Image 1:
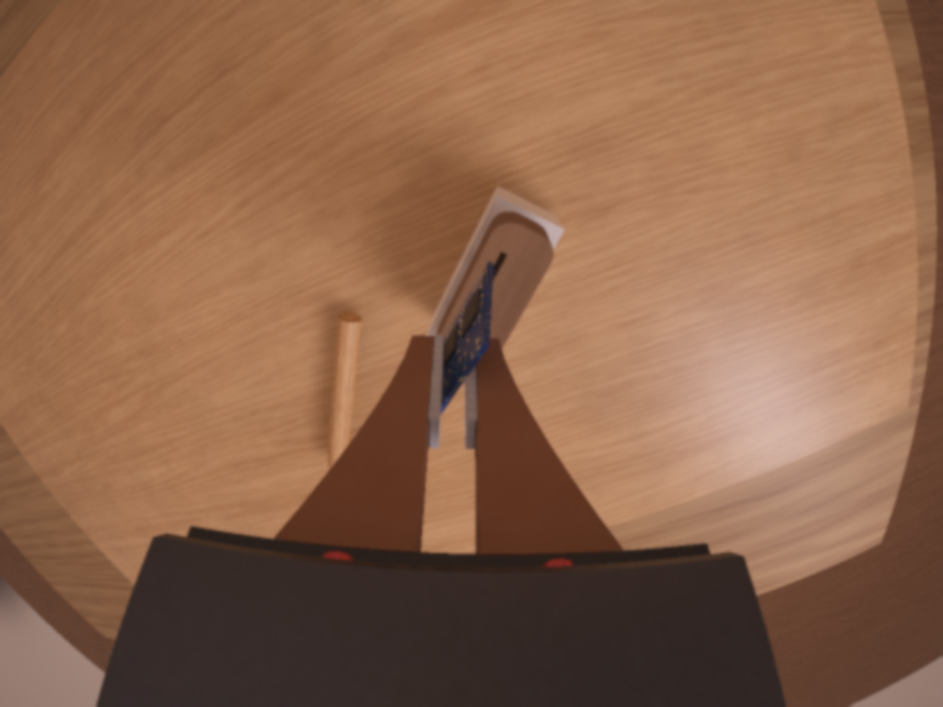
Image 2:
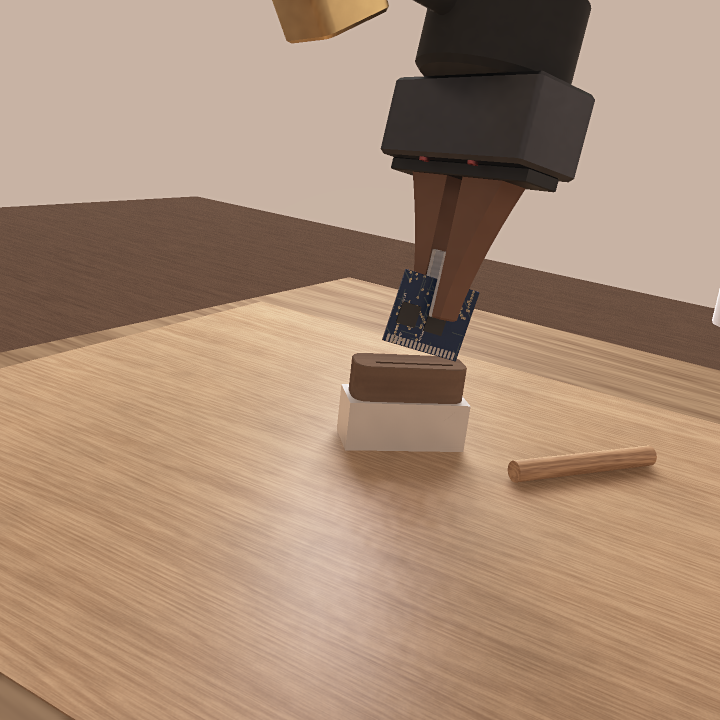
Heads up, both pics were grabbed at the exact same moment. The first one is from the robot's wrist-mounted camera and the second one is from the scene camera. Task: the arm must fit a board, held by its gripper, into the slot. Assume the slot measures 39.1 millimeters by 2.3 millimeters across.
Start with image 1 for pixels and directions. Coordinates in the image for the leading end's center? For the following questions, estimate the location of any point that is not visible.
x=462, y=309
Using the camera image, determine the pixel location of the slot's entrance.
x=476, y=305
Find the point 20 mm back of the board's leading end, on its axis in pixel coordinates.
x=456, y=354
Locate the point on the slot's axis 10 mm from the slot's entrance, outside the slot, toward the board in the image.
x=474, y=318
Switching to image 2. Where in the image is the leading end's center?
x=419, y=350
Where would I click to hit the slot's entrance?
x=414, y=363
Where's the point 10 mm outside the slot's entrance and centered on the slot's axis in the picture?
x=417, y=344
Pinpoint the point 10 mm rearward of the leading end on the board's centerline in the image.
x=425, y=331
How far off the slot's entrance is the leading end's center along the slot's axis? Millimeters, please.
8.1 mm
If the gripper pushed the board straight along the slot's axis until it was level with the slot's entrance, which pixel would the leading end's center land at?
x=417, y=366
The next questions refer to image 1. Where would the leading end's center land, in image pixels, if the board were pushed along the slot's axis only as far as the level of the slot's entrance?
x=464, y=300
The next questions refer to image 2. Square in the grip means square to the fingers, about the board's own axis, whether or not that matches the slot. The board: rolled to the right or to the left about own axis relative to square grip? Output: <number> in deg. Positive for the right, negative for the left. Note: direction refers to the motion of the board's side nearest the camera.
-23
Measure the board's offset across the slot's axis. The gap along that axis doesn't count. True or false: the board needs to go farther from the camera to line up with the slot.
True
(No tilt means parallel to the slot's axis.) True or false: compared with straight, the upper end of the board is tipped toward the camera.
False
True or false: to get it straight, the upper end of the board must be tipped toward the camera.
True
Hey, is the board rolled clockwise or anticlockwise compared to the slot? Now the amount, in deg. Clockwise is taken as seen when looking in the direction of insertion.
1° clockwise
